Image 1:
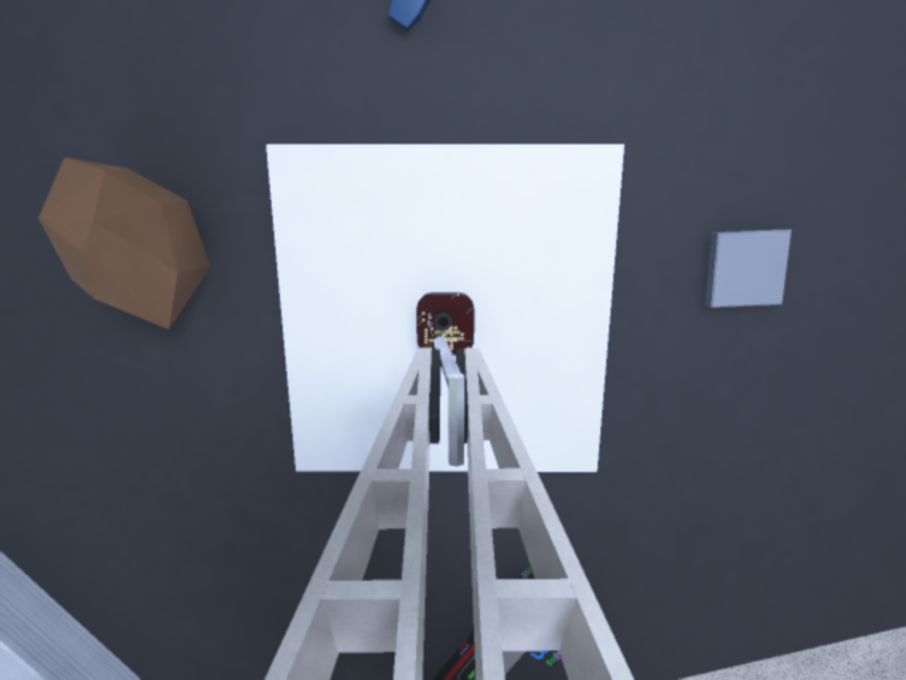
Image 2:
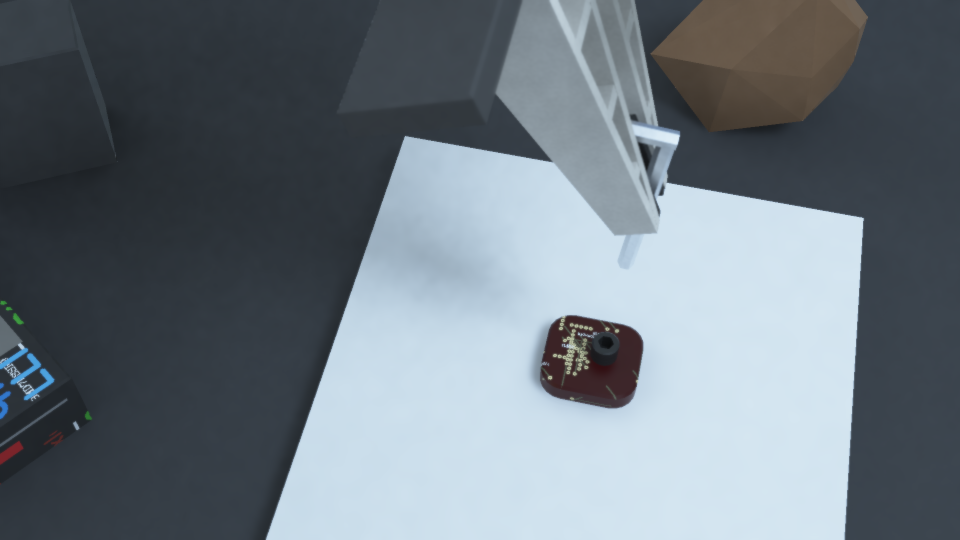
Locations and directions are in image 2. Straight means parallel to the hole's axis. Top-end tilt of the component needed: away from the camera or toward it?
The top end needs tilting 6° away from the camera.

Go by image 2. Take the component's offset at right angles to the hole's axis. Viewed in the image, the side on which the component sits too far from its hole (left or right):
Right

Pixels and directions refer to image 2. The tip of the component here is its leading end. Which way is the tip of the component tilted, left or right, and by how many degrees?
Left, 4 degrees

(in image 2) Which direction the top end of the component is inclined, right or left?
It is inclined to the right.

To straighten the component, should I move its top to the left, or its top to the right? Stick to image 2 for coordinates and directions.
Top to the left
